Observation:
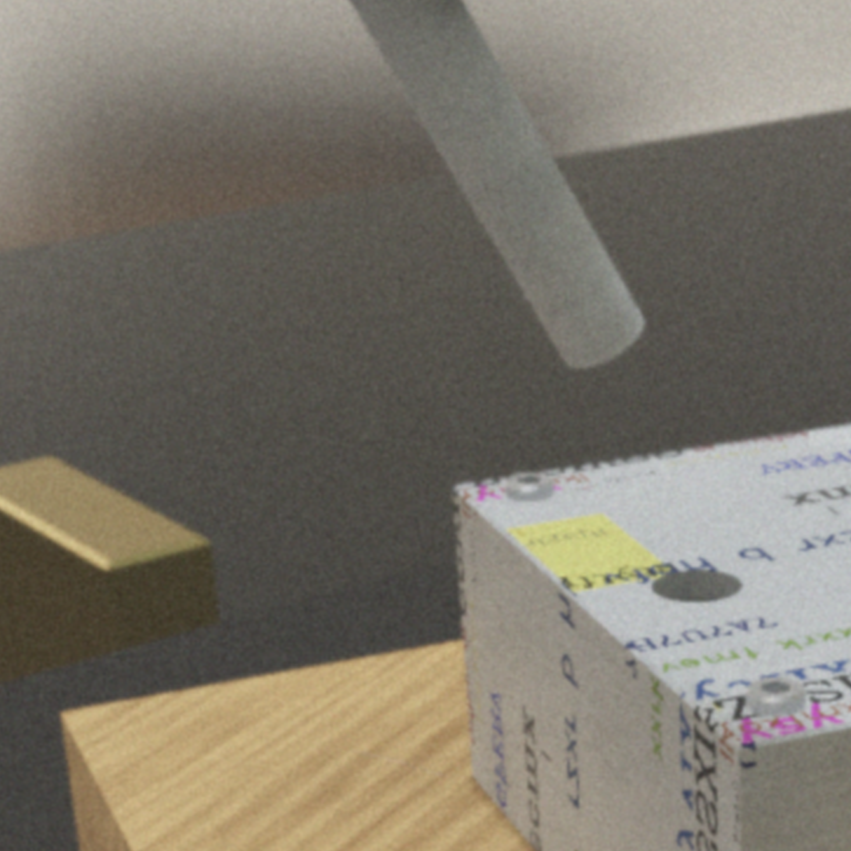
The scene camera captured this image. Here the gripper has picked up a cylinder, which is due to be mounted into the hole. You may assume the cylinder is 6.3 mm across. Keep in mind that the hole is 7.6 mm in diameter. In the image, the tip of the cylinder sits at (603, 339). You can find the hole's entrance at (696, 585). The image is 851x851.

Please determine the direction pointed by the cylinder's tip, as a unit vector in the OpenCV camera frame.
[0.41, 0.69, 0.59]

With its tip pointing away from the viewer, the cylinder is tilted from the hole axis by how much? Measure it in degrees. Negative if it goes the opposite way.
14.3

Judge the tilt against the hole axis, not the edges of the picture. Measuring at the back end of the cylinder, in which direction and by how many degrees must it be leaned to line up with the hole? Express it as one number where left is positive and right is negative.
-24.8°

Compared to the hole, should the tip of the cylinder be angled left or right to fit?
Left.

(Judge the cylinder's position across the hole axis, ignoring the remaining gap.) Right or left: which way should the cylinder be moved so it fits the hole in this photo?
right

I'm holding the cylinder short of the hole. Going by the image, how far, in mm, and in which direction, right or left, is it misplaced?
7 mm, left

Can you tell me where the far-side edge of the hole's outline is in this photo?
(695, 569)

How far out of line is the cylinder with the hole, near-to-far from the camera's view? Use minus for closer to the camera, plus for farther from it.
-19 mm

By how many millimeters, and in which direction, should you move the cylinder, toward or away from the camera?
19 mm away from the camera

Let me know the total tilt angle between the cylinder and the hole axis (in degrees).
28.5°
